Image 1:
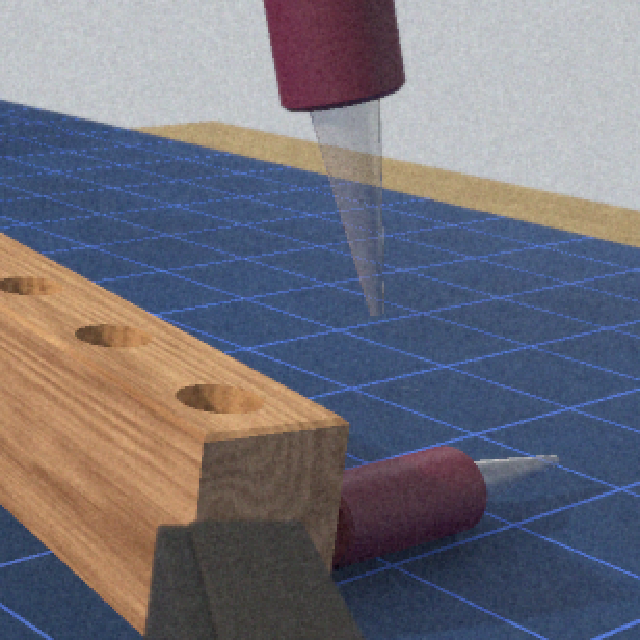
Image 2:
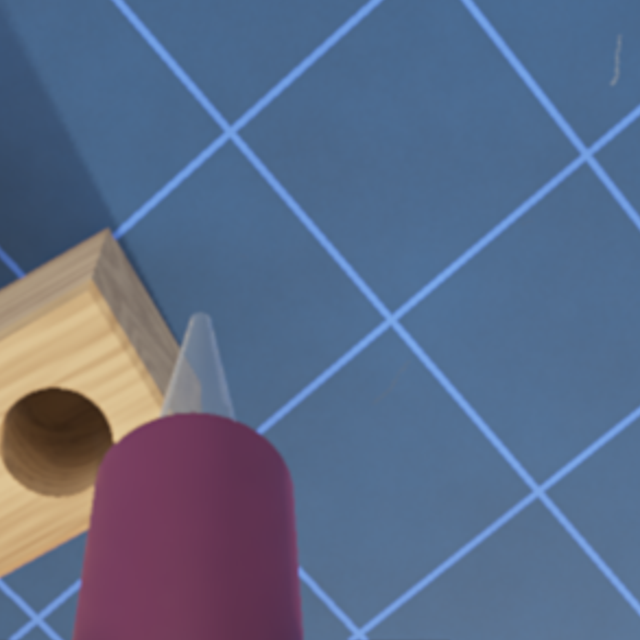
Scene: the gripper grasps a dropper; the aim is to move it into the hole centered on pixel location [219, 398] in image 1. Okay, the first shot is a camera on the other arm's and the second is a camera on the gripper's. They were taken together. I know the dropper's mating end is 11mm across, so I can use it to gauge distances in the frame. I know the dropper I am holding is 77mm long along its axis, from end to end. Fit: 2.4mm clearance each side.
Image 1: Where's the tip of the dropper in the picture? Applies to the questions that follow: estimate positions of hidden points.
(377, 313)
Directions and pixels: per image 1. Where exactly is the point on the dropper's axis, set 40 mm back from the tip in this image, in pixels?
(338, 68)
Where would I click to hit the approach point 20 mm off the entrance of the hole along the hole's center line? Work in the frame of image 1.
(230, 292)
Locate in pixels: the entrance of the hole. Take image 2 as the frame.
(56, 442)
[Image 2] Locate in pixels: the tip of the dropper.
(200, 321)
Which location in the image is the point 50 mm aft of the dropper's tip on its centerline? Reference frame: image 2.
(190, 589)
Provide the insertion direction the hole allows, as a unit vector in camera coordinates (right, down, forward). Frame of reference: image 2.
[-0.03, -0.32, 0.95]
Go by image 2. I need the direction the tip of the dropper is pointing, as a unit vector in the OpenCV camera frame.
[0.00, -0.56, 0.83]
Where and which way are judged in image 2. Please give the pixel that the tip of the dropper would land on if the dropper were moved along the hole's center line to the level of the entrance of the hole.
(198, 282)
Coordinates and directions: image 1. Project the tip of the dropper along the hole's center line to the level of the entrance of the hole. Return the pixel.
(359, 447)
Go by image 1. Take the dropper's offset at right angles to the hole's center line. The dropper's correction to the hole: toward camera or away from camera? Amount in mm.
Away from camera, 16.5 mm.
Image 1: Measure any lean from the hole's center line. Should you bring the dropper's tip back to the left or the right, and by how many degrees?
The left, 15.1°
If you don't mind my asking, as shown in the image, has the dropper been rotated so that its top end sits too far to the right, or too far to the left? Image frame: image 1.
Its top end sits 15.1° too far to the left.
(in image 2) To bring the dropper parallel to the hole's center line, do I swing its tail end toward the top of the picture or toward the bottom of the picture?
Up
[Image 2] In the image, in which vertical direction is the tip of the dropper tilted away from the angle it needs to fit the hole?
Up
